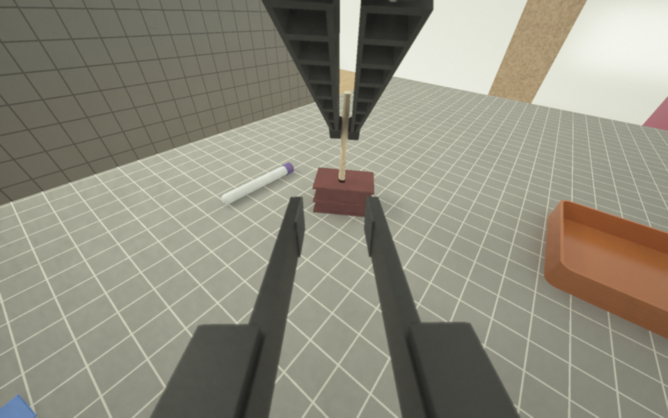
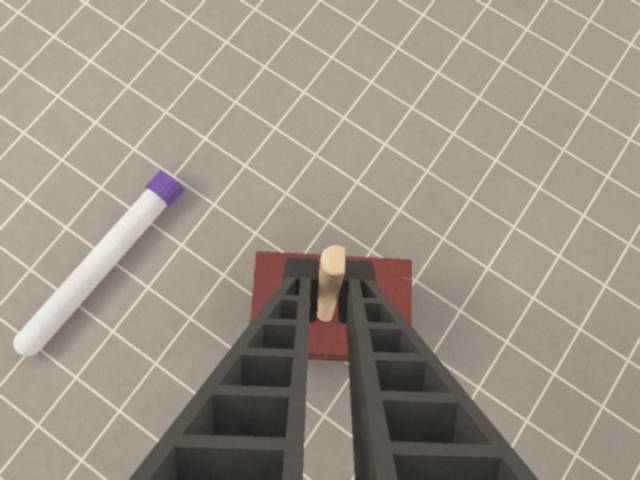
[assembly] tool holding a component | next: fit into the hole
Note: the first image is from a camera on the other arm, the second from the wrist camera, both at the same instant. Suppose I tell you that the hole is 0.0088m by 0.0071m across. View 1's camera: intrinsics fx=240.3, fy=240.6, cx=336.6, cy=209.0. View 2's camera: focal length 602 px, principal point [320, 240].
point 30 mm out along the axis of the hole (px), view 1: [344, 154]
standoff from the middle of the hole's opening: 2.9 mm
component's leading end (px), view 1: [342, 178]
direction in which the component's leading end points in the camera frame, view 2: [-0.02, 0.27, 0.96]
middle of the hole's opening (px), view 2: [325, 311]
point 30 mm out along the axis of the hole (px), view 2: [328, 297]
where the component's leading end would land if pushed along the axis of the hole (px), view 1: [342, 180]
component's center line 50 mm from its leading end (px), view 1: [345, 131]
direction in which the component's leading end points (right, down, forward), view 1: [-0.04, 0.76, 0.65]
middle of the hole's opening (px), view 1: [342, 180]

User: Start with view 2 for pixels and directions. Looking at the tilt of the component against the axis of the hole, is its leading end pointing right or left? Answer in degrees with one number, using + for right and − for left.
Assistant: 0
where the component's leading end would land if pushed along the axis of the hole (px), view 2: [325, 312]
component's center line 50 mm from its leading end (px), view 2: [331, 285]
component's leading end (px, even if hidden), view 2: [325, 311]

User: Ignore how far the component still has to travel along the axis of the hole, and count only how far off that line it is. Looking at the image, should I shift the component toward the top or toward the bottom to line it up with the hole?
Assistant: Shift it toward the top of the image.

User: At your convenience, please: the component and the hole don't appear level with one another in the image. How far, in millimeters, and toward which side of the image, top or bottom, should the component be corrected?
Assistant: Toward the top, 0.7 mm
